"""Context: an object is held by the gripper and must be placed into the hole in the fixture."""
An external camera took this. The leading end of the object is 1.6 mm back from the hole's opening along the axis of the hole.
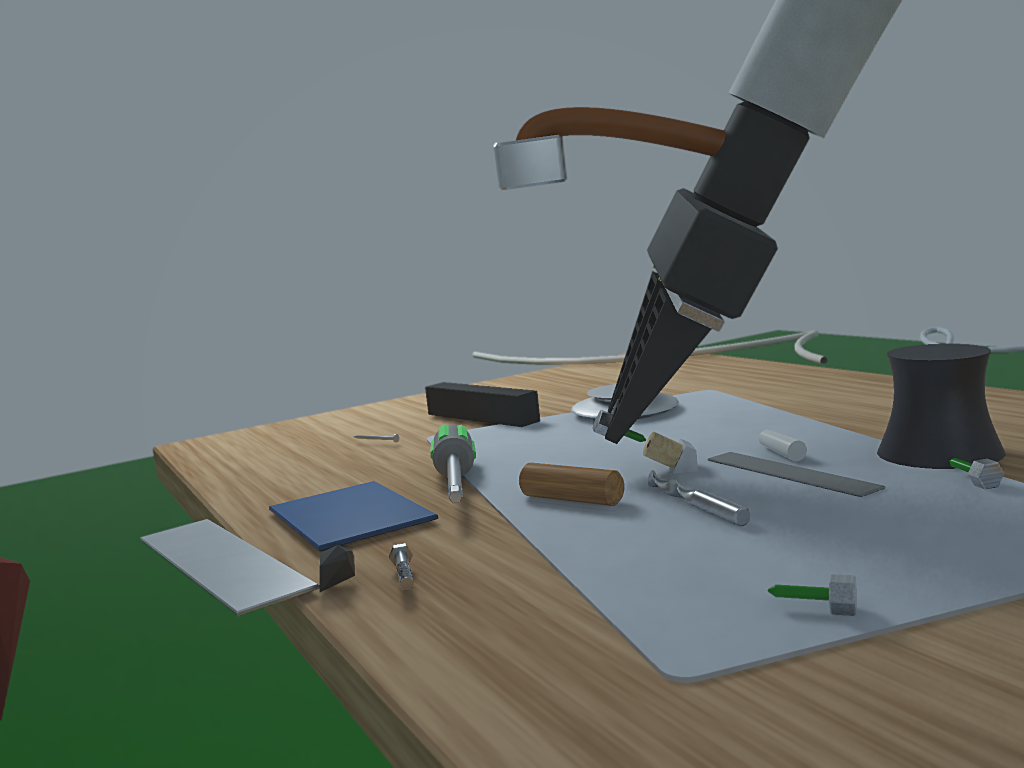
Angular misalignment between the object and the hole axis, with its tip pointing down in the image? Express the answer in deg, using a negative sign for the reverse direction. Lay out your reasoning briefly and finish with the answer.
Tip at [645, 440]
30 mm back along its center line: [596, 420]
If it were straight, that would be at [597, 418]
The difference has a component of 1.6 px down in the image
At about 1.79 px/mm, that's 1.6 / 1.79 = 0.9 mm
Its back end leans asin(0.9 / 30) = 2° that way, so its tip points up in the image
So: -2
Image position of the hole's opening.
[648, 443]
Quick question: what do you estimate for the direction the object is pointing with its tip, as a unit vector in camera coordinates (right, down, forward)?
[0.92, 0.38, 0.07]
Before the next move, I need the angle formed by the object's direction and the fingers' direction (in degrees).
92
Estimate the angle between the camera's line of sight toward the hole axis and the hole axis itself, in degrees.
76
